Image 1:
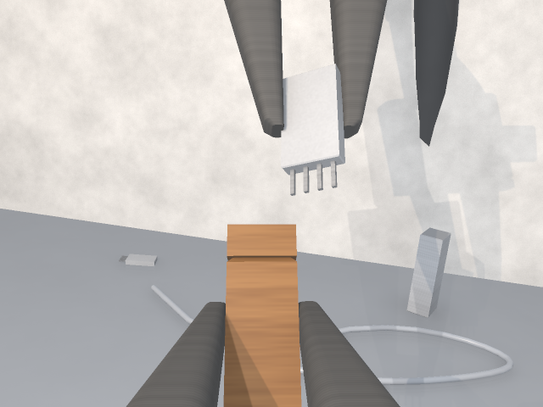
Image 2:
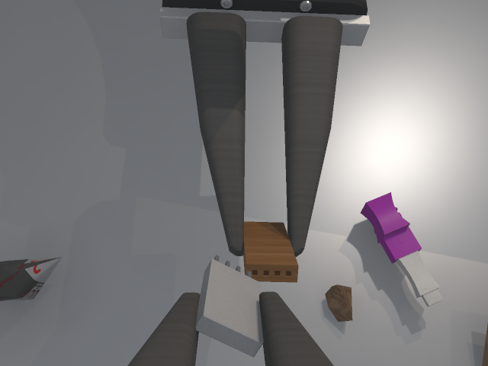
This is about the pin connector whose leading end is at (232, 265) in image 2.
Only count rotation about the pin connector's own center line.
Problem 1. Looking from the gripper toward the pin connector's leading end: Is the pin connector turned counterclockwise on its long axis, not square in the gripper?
no
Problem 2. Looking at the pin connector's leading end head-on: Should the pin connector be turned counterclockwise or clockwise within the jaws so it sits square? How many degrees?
28 degrees clockwise
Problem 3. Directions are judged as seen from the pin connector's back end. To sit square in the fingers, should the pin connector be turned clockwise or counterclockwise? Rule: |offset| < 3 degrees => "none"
counterclockwise
